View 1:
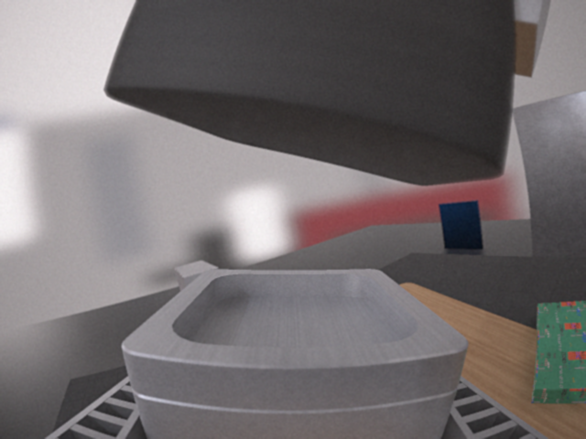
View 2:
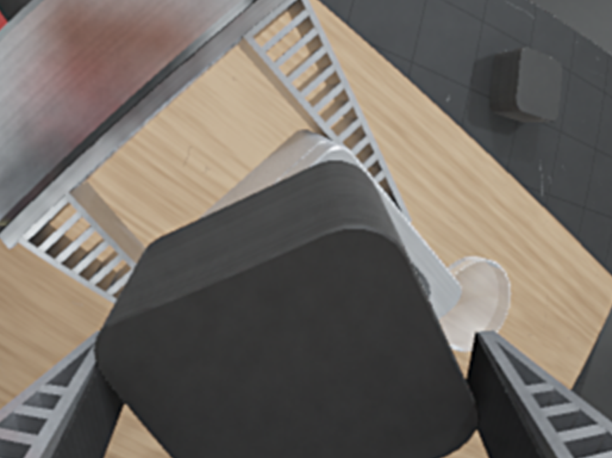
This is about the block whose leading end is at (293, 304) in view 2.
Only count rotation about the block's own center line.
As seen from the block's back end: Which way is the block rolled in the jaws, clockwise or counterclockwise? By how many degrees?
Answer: Counterclockwise, 27°
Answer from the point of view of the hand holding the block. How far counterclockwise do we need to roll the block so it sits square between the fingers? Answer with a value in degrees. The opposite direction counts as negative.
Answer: -27
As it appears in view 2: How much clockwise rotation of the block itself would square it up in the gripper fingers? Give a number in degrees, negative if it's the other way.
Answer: +27
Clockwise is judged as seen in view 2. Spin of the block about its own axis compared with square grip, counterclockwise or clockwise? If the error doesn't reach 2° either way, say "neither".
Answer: Counterclockwise
